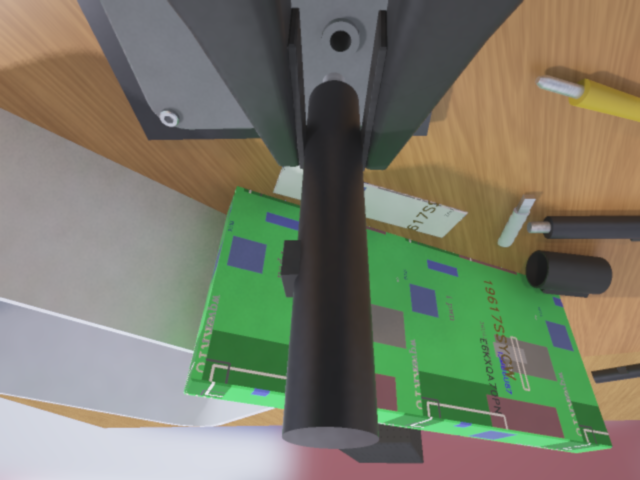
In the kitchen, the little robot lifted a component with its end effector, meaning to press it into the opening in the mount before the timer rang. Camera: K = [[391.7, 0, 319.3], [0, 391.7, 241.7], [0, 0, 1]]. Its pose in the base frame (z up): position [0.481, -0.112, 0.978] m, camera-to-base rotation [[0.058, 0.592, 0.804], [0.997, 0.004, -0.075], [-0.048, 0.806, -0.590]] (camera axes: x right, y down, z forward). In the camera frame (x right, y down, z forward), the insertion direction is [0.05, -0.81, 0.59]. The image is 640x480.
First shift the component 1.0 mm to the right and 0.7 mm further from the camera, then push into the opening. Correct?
Yes. It's already straight, so go ahead.
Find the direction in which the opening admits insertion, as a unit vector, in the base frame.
[0.00, 0.00, -1.00]
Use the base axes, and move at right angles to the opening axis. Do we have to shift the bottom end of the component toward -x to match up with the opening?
no
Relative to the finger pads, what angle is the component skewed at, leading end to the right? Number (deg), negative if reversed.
-1
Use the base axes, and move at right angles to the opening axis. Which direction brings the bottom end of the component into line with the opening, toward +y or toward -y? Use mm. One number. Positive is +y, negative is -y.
1.0
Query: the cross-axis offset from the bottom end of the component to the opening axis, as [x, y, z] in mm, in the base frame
[0.8, 1.0, 0.0]
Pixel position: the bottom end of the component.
[333, 83]
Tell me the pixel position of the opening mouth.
[340, 41]
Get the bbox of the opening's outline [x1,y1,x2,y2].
[329, 30, 351, 52]
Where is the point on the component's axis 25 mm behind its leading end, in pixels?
[333, 165]
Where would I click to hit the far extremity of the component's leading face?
[333, 93]
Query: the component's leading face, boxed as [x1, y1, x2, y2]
[322, 71, 345, 93]
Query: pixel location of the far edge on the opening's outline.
[340, 52]
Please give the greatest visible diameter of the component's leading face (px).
23
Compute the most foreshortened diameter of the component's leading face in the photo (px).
22
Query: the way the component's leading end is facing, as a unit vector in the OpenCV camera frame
[0.03, -0.79, 0.62]
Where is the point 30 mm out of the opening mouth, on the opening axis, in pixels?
[337, 122]
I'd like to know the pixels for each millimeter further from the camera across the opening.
4.3
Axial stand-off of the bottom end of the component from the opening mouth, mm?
18.3 mm
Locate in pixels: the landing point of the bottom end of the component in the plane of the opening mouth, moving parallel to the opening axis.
[336, 38]
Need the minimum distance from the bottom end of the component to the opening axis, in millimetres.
1.3
